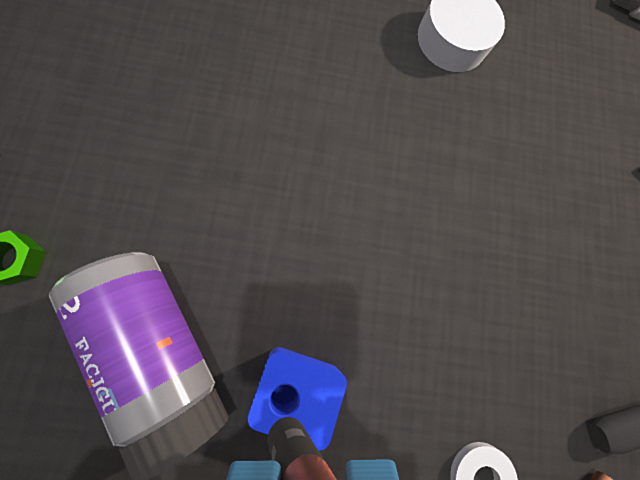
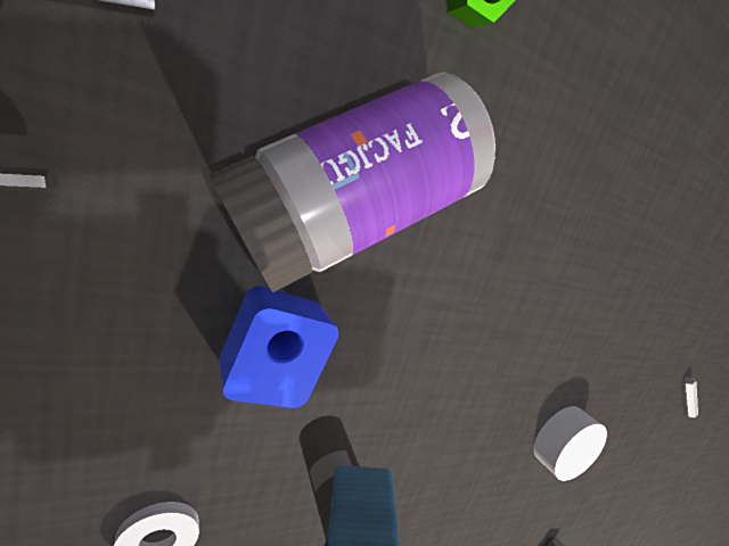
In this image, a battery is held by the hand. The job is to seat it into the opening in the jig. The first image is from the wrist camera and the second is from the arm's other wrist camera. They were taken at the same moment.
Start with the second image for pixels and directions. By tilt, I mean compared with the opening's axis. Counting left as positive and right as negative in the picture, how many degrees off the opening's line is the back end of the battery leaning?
4°
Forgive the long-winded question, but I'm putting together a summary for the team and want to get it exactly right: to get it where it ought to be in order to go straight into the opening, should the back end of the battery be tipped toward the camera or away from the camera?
Toward
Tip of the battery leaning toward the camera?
Yes
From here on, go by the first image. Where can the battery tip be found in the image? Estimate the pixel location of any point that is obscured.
[286, 436]
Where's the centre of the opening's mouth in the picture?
[284, 400]
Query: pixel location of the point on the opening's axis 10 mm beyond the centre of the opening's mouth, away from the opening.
[284, 407]
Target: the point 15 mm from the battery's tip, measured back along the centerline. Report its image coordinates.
[297, 461]
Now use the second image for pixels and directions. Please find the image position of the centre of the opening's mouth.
[285, 346]
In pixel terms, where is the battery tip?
[320, 430]
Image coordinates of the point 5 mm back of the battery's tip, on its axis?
[326, 449]
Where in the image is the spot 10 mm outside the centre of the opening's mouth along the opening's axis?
[292, 364]
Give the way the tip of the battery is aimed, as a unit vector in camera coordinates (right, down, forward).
[-0.36, -0.48, 0.80]
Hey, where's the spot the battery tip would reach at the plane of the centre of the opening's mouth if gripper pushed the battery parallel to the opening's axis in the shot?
[285, 346]
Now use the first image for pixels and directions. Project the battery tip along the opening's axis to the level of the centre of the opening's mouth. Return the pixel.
[284, 400]
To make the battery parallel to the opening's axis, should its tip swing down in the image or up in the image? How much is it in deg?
1 degree down
